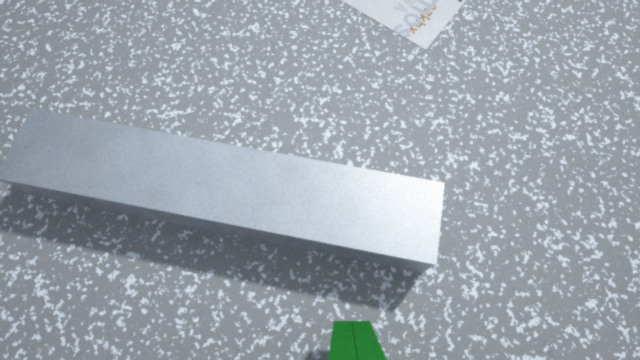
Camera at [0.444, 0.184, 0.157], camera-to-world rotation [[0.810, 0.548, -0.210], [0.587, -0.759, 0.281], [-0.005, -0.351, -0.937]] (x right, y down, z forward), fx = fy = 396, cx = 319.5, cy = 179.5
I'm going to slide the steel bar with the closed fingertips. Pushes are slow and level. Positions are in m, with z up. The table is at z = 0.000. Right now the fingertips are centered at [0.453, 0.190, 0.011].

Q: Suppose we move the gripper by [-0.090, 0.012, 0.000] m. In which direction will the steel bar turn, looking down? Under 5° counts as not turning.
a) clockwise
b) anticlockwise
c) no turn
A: c
